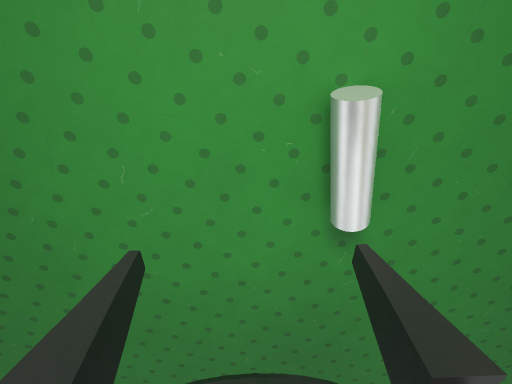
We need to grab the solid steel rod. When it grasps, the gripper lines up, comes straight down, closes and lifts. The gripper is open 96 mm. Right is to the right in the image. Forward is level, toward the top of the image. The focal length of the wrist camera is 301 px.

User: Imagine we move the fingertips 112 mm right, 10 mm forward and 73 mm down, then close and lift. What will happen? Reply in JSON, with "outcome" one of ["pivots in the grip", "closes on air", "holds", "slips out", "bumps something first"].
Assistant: {"outcome": "bumps something first"}
